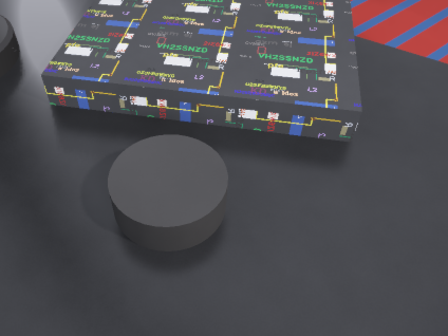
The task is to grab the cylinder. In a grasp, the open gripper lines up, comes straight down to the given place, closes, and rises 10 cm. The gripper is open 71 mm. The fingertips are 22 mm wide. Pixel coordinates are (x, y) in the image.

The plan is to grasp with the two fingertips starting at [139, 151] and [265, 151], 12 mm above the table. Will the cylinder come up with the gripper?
No.
